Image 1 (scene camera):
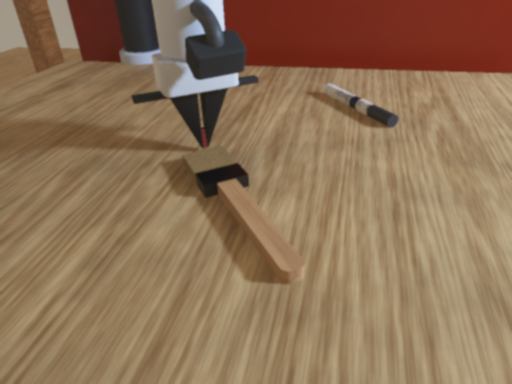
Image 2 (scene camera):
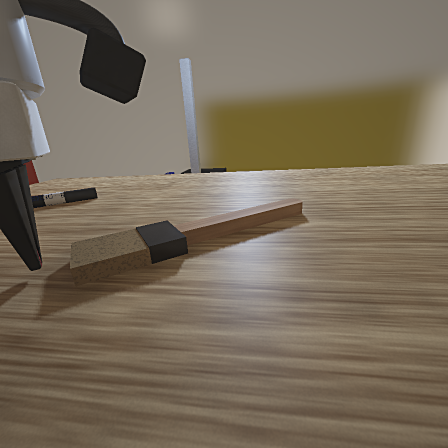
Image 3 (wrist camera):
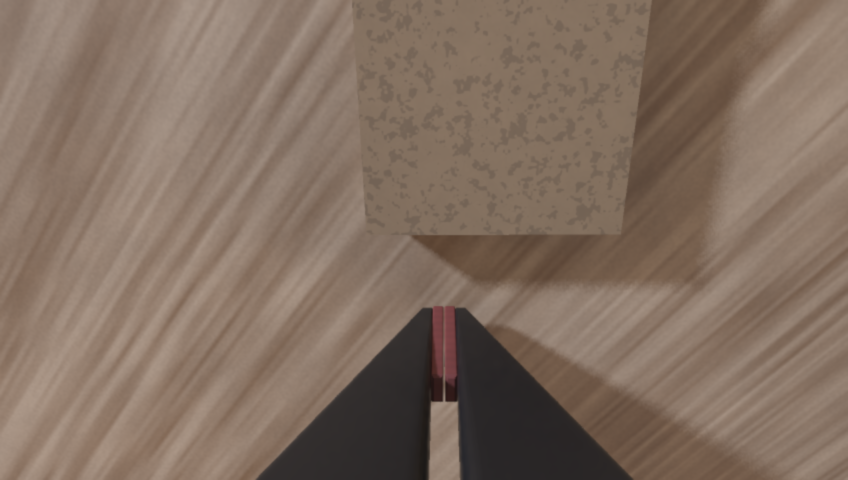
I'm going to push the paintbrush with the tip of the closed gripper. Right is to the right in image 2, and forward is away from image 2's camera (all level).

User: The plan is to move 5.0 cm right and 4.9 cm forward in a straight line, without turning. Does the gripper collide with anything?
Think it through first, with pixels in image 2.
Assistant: Path of the gripper's tip: (36, 267) to (138, 233)
Height above the table: 0.5 cm to 0.5 cm
After 1.9 cm, a finger hits the paintbrush at (72, 244).
Answer: Yes
